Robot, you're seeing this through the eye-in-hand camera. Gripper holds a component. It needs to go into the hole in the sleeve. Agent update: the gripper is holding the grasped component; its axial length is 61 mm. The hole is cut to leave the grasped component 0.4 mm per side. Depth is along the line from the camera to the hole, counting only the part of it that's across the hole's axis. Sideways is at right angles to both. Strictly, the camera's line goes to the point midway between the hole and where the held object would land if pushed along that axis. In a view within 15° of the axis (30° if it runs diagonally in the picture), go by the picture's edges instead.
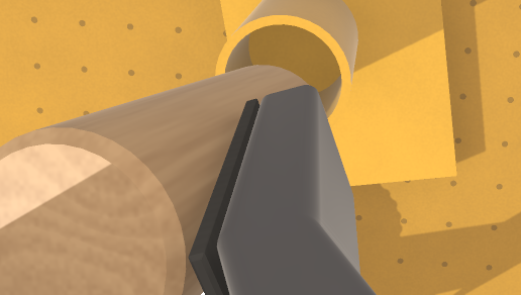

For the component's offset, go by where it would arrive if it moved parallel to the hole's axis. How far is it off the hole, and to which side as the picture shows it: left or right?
1 mm to the right
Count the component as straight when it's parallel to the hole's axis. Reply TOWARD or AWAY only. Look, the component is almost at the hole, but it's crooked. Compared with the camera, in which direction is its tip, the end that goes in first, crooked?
AWAY
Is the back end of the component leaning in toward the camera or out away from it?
toward
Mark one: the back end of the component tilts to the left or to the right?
left
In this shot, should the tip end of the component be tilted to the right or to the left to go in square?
It should be tilted to the left.
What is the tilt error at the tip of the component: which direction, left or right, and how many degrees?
Right, 12°
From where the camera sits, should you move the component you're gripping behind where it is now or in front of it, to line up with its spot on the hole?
In front
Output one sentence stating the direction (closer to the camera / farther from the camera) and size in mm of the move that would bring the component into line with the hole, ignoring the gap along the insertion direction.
Move it 2 mm closer to the camera.
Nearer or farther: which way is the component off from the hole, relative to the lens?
Farther
